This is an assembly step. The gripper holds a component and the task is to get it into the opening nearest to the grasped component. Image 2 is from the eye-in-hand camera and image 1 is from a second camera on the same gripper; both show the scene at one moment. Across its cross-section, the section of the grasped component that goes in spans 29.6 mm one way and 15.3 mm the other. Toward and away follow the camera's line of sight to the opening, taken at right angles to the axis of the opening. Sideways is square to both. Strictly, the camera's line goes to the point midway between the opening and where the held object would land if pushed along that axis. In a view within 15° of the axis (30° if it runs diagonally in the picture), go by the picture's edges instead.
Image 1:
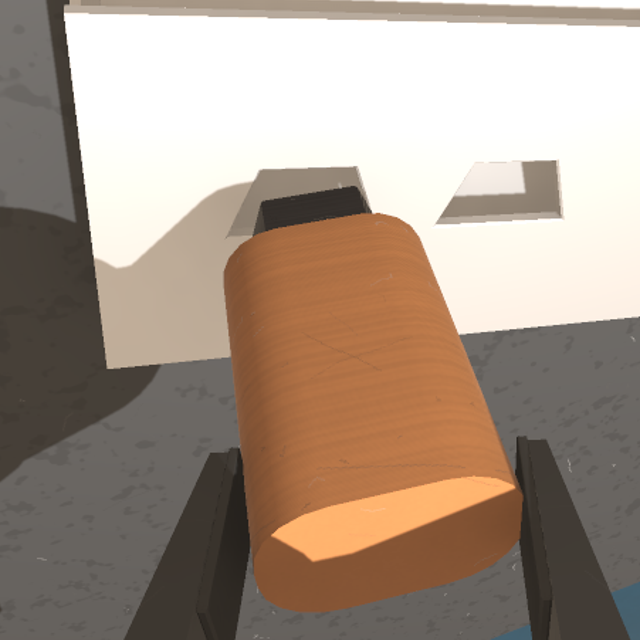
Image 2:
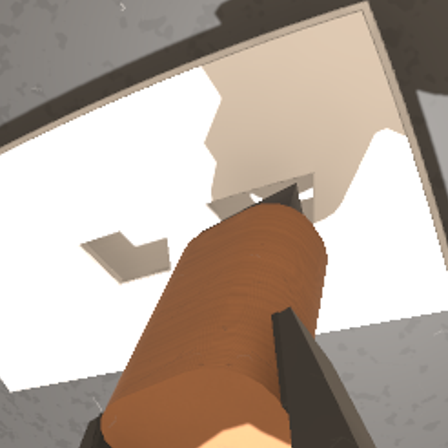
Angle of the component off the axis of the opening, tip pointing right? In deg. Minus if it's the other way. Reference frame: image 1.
+2

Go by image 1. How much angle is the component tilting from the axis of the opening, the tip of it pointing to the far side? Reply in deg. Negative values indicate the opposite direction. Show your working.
If it were straight, the component would be seen about 40° from end-on
It's seen about 37° from end-on
Its rear end leans 40 - 37 = 3° to the near side, so its tip points to the far side
Final answer: +3

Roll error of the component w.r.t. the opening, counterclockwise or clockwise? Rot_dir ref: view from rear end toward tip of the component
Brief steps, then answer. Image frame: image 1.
Across its tip, its midline runs from (243,236) to (381,212)
Matched to the opening, that would run from (242,225) to (380,222)
So it's rolled about 10° counterclockwise
Final answer: counterclockwise

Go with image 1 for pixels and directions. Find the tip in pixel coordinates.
(313,223)

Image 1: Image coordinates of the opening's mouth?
(306,202)

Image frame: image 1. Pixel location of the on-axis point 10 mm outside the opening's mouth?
(315,234)

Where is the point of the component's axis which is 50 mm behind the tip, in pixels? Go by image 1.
(362,422)

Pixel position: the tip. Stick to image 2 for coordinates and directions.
(263,229)

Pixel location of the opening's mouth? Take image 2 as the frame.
(269,216)

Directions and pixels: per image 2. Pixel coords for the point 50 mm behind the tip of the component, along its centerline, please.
(220,355)

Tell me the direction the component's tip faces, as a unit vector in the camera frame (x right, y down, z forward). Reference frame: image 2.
[0.22, -0.66, 0.72]

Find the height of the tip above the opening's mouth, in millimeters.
7.1 mm

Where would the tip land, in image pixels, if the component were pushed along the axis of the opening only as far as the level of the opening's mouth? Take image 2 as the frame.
(269,217)

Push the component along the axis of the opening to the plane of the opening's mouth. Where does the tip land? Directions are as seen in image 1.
(306,201)
